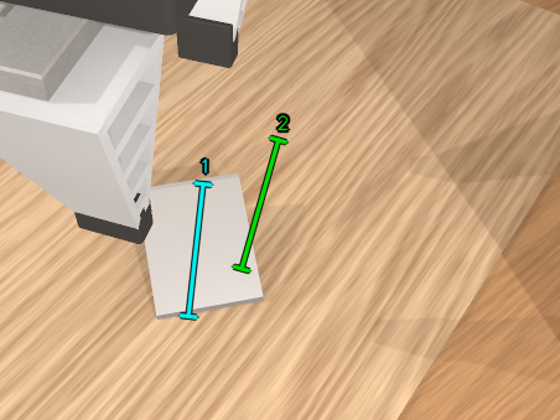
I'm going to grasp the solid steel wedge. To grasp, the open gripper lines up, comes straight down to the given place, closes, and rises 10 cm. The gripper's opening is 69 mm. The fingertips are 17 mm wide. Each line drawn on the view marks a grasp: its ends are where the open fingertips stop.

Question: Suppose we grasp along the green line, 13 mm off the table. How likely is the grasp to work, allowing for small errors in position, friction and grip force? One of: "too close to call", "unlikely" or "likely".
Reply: unlikely
